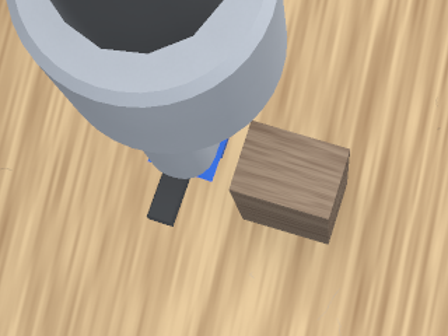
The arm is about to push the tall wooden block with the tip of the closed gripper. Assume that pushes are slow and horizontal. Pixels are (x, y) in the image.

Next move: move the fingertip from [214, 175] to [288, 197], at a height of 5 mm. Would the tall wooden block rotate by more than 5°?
No
